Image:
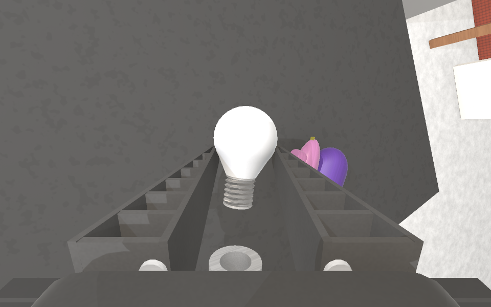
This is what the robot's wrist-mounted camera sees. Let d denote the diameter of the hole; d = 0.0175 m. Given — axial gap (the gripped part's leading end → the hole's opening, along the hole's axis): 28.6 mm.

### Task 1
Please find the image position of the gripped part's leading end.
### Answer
(237, 204)
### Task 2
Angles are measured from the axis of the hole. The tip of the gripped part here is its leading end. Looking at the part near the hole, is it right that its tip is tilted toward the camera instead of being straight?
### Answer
Yes
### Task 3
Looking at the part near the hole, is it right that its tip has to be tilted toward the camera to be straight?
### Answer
No
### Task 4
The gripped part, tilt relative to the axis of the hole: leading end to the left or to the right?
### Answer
Left
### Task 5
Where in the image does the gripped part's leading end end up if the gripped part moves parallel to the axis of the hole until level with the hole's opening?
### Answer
(235, 249)
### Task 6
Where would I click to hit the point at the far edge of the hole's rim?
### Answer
(235, 251)
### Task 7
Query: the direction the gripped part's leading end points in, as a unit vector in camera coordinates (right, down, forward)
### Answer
[-0.12, 0.99, 0.11]
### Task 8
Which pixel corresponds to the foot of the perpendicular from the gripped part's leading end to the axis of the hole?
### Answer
(237, 213)
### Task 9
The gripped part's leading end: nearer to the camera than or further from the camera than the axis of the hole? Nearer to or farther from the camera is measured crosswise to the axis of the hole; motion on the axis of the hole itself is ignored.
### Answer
Further
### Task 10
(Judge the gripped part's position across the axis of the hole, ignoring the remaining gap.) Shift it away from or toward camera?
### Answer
Toward
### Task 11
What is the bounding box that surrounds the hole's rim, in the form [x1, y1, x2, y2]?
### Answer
[219, 251, 251, 272]
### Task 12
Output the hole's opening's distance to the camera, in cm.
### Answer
15.3 cm
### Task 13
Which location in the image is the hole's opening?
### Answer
(235, 261)
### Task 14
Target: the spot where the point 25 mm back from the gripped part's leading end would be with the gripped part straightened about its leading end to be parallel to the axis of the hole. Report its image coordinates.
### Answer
(239, 162)
